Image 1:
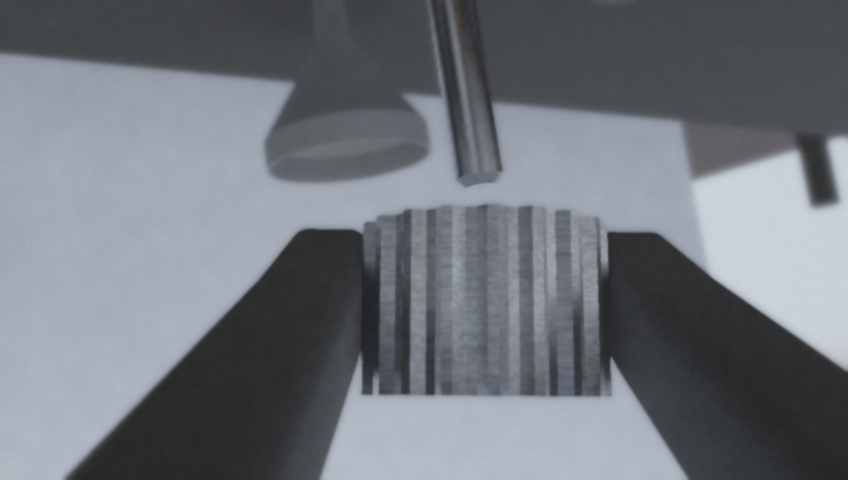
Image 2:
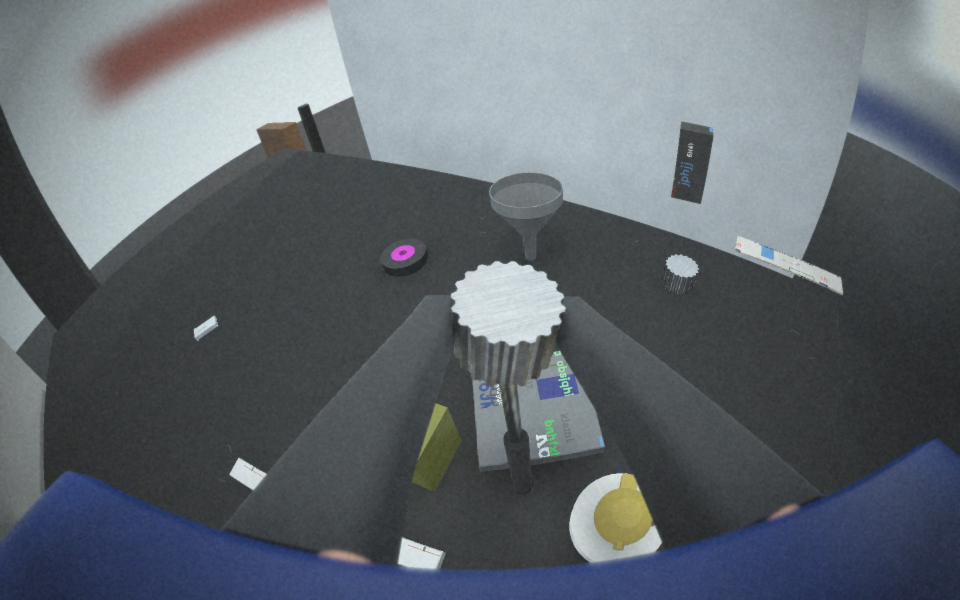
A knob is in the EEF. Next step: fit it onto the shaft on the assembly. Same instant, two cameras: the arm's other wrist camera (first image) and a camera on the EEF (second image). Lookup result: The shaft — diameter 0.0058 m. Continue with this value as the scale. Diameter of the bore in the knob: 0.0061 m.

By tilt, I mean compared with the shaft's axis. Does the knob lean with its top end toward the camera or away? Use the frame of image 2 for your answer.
toward
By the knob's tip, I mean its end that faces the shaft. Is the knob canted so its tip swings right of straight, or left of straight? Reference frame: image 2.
Left
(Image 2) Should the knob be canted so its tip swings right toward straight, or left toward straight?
Right
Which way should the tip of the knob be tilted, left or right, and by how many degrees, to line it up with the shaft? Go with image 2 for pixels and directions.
Right, 9 degrees
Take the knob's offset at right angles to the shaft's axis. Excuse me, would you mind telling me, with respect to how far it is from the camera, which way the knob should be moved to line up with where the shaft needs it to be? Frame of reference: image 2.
Nearer the camera
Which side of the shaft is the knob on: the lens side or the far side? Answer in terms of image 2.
the far side
